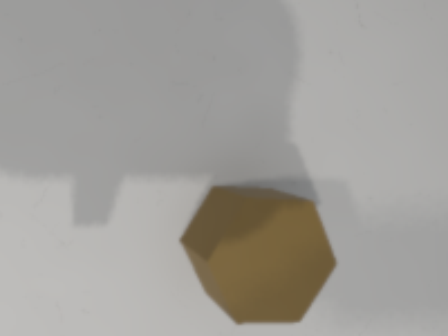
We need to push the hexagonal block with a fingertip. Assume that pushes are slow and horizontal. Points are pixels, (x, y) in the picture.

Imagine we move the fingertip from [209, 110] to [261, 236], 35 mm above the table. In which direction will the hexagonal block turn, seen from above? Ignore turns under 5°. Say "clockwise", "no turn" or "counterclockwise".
no turn
